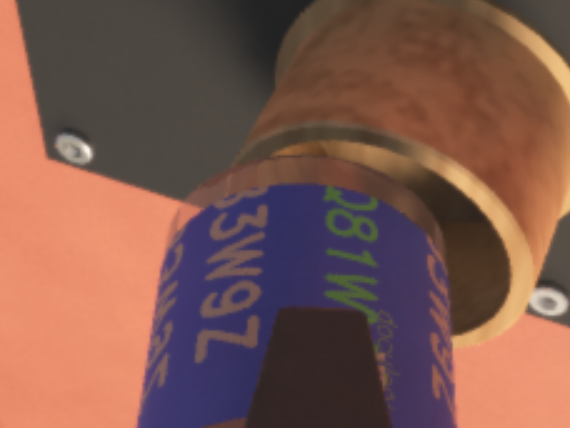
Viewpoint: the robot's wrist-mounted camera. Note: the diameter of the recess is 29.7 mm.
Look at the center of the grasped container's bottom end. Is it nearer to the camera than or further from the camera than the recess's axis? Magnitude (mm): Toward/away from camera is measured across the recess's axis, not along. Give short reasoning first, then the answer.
Leading end at [306, 248], recess at [374, 247]
Gap along the axis ≈ 5.2 mm
Pushed straight in, it lands at [324, 211]
Its miss has a component of 10.5 px nearer to the camera
Scale that way ≈ 5.93 px/mm
Offset = 10.5 / 5.93 = 1.8 mm
=> 1.8 mm nearer

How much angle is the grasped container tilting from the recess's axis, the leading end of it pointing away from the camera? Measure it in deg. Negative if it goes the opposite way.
11

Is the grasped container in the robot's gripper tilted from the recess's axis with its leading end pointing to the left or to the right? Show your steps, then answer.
Leading end at [306, 248]
10 mm back along its center line: [302, 321]
If it were straight, that would be at [268, 322]
The difference has a component of 30.3 px to the right
At about 10.4 px/mm, that's 30.3 / 10.4 = 2.9 mm
Its tail end leans asin(2.9 / 10) = 17° that way, so its leading end points to the left
=> left

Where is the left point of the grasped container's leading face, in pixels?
[190, 218]

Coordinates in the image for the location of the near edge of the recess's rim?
[418, 162]

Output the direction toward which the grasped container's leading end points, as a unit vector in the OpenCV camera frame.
[0.01, -0.74, 0.67]

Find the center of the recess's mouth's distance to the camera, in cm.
13.3 cm

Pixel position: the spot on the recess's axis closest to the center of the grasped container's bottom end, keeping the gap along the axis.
[357, 284]

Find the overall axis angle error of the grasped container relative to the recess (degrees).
20
